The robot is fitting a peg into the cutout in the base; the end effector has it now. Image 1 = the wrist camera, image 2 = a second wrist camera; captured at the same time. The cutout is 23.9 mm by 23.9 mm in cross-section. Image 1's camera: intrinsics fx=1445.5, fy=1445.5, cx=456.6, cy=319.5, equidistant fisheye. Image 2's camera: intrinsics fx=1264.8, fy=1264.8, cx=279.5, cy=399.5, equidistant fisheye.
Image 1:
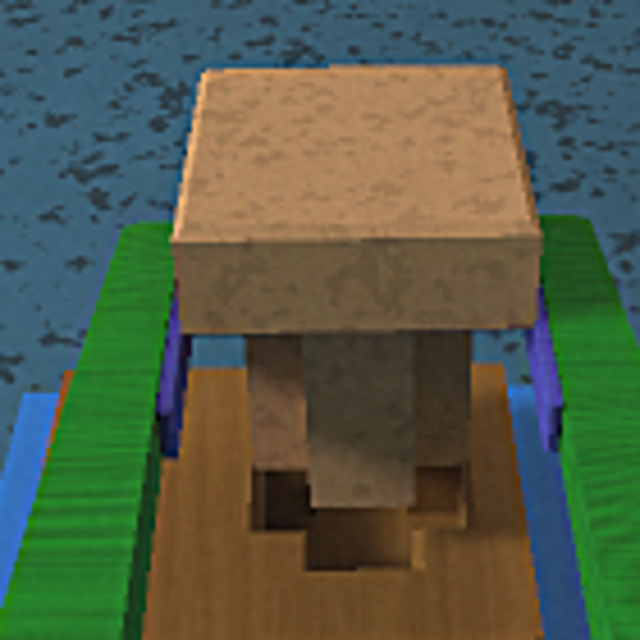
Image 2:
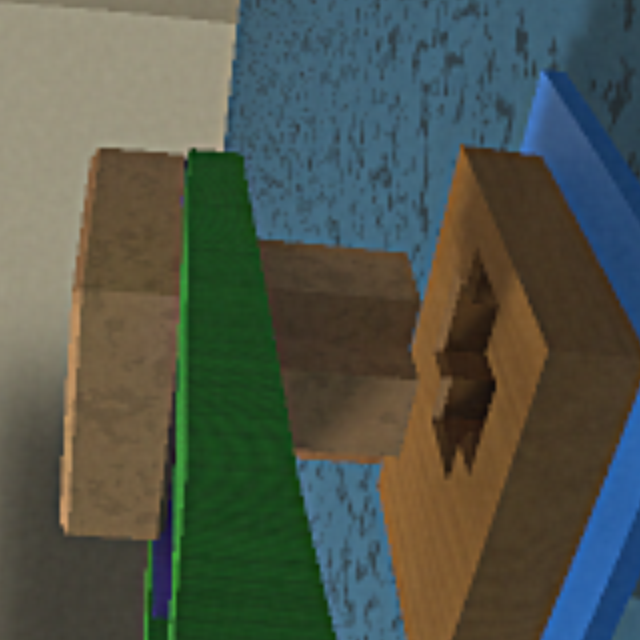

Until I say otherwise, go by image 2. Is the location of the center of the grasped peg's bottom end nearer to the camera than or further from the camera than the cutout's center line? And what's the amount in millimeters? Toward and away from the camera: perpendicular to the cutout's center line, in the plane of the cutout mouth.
further, 0.1 mm
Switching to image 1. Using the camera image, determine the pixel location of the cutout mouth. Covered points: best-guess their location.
(361, 490)
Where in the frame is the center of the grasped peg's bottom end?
(360, 434)
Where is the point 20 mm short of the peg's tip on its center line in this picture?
(357, 289)
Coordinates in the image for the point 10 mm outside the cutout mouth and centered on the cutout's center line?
(360, 424)
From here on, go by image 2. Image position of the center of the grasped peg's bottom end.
(394, 360)
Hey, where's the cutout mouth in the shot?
(462, 366)
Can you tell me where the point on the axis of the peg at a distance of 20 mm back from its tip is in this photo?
(228, 346)
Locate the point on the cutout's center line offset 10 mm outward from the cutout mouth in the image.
(382, 359)
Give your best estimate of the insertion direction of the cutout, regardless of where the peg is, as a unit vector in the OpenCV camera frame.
[0.99, 0.08, 0.14]
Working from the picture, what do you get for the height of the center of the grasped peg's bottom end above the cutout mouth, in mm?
8.5 mm
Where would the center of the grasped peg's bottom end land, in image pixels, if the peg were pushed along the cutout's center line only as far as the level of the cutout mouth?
(462, 366)
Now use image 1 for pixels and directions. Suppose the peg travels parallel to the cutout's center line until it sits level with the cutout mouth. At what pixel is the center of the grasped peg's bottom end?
(361, 489)
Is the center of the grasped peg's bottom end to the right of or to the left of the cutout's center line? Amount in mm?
0.0 mm
